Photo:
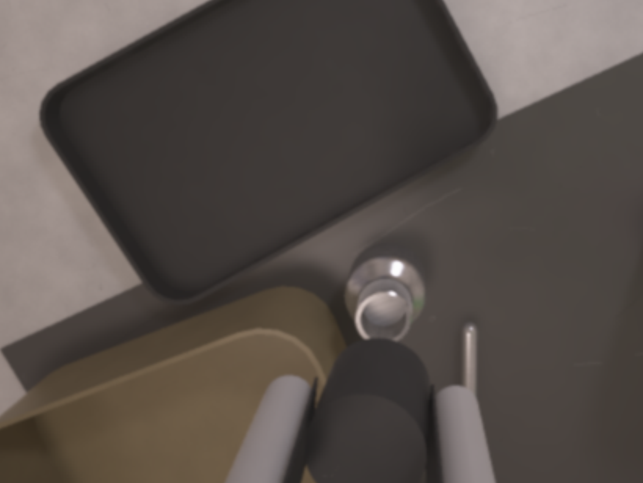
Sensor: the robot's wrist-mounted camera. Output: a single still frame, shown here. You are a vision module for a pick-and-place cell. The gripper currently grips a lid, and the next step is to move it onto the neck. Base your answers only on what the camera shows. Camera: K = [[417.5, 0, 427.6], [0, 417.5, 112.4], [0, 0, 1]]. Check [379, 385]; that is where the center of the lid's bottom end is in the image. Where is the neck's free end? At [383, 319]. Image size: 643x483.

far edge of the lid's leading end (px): [375, 432]
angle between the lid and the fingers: 6°
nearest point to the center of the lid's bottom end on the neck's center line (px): [372, 441]
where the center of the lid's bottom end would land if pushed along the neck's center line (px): [388, 281]

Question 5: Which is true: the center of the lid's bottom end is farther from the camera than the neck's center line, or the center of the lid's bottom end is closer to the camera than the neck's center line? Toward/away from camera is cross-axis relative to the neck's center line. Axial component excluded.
closer

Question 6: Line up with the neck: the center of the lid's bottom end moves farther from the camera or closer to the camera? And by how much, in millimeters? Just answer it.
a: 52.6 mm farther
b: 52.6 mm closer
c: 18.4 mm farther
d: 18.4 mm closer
c

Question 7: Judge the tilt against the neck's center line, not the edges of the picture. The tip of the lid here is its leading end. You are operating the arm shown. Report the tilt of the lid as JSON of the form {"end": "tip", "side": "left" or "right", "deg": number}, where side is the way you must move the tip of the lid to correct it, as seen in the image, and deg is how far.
{"end": "tip", "side": "left", "deg": 6}

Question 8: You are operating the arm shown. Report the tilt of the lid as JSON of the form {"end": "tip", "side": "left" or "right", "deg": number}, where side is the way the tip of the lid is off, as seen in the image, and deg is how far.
{"end": "tip", "side": "right", "deg": 6}

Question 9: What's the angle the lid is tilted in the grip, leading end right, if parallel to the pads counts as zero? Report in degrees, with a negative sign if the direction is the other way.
6
